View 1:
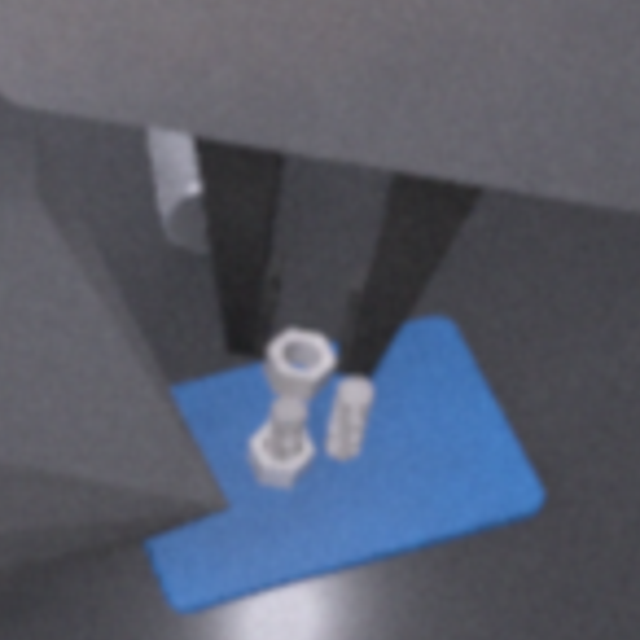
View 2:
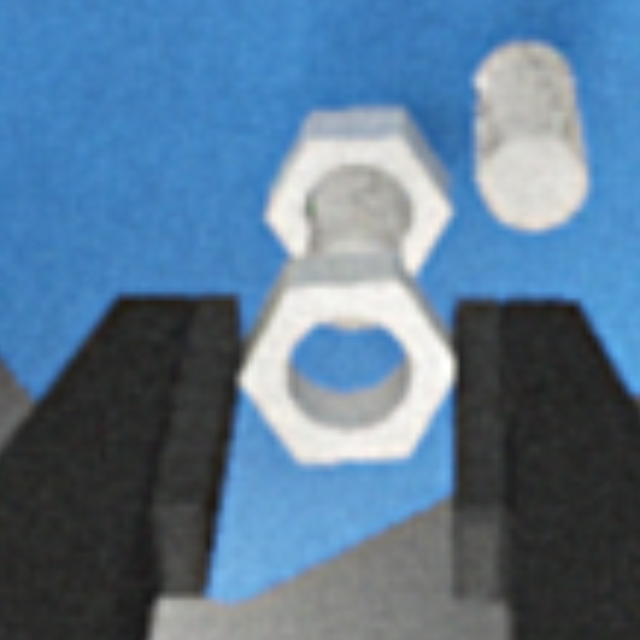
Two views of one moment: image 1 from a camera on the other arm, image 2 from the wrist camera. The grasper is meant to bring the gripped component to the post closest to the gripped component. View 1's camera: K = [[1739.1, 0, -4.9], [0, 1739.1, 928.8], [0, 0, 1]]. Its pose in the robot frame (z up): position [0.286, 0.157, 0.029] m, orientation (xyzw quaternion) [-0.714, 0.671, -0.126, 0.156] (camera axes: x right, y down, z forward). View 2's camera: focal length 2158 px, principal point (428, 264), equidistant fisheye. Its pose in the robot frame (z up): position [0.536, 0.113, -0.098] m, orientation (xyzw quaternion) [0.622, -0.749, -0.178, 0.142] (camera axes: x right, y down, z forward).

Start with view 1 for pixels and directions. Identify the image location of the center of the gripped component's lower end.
(295, 377)

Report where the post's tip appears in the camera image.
(289, 409)

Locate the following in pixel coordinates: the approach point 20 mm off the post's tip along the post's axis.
(305, 324)

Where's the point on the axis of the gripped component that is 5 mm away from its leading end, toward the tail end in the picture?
(302, 355)

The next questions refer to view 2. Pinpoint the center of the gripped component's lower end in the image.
(346, 335)

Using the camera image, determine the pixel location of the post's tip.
(352, 285)

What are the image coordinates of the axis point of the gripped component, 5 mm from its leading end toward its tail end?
(348, 373)

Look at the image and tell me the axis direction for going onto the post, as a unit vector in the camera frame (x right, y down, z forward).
[0.01, -0.44, 0.90]

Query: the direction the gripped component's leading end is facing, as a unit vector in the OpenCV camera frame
[-0.06, -0.36, 0.93]

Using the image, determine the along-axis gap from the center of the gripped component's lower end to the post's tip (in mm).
7.1 mm

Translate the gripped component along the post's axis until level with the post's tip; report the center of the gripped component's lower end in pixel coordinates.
(352, 275)

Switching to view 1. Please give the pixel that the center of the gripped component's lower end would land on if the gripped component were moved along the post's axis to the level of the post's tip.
(290, 406)

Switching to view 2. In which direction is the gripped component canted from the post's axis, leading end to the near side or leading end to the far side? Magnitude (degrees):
far side, 6°

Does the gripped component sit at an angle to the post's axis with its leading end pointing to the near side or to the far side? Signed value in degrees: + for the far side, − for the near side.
6

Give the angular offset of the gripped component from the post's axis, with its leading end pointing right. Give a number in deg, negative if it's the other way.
-3

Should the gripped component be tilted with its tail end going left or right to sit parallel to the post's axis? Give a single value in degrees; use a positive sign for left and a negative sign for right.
3

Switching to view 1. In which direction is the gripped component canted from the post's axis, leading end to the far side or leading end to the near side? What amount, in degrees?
near side, 5°
